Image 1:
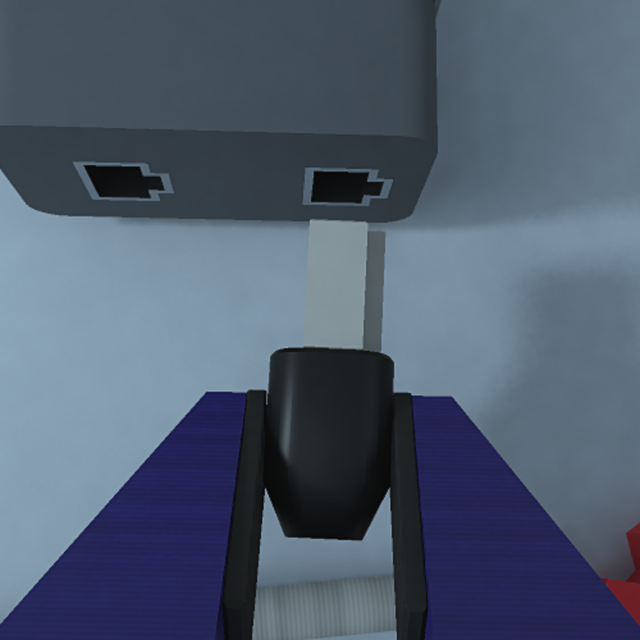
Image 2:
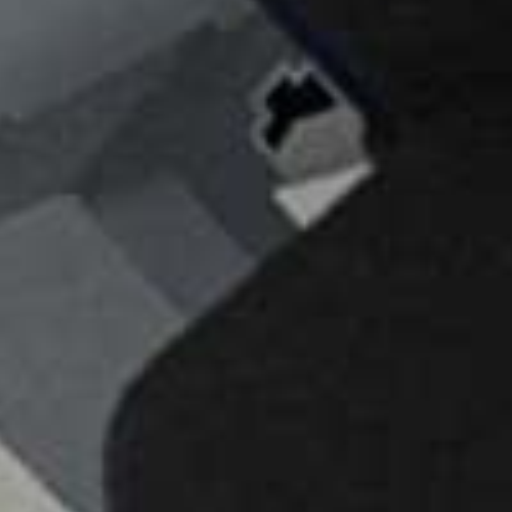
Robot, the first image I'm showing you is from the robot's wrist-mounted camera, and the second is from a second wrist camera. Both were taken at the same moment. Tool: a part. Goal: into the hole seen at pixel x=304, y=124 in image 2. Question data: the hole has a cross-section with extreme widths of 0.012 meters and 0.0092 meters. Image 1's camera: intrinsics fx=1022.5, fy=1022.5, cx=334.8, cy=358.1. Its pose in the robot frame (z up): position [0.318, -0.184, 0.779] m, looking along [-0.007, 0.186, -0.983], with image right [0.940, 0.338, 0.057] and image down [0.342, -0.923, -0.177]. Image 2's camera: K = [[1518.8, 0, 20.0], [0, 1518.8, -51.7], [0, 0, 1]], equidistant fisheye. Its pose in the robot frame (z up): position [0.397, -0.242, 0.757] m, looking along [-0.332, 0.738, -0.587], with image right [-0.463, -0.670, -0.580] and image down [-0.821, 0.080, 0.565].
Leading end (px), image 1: [338, 235]
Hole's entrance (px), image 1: [338, 187]
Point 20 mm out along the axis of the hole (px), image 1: [338, 336]
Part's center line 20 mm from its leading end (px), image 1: [330, 401]
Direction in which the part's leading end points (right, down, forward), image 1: [0.05, -0.98, 0.18]
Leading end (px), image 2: [316, 177]
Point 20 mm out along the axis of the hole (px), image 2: [425, 72]
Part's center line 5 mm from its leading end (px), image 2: [348, 166]
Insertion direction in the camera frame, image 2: [-0.48, 0.35, 0.81]
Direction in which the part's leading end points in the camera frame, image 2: [-0.50, 0.31, 0.81]
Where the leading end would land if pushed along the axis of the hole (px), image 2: [256, 199]
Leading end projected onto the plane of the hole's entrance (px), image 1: [338, 153]
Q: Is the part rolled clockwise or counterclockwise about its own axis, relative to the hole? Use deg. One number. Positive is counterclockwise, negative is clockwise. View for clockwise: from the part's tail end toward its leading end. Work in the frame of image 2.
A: 3
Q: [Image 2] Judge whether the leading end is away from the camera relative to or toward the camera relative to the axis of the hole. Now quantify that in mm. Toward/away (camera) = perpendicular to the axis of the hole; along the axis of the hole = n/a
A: 10.5 mm toward
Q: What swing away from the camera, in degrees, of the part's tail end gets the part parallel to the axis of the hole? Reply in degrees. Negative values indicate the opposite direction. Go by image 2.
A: -1
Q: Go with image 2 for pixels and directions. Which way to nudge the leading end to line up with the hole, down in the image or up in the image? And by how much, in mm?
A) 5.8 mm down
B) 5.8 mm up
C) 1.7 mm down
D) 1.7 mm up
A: B
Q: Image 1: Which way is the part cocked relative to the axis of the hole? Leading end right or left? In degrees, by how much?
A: 2 deg right
